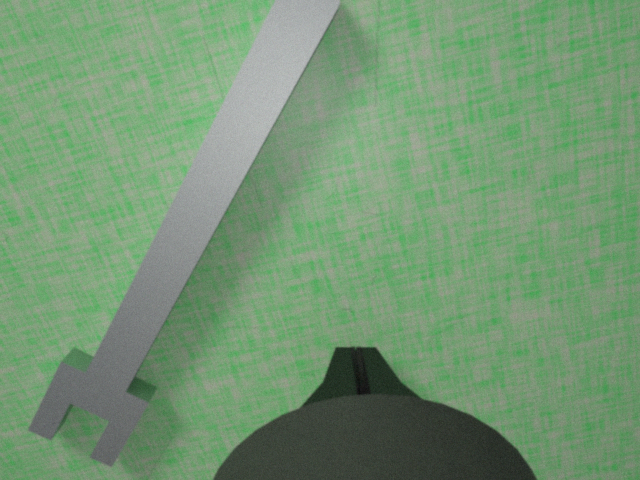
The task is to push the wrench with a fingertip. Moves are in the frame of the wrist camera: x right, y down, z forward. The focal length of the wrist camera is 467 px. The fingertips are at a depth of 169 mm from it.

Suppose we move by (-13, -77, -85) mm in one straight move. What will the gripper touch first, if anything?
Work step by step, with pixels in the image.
Path of the gripper's tip: (355, 367) to (317, 66)
Height above the table: 4 mm to 59 mm
Nothing is in the way.
Answer: Nothing

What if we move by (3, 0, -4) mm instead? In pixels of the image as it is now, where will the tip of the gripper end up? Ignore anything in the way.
(366, 370)

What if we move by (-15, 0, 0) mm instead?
(315, 367)
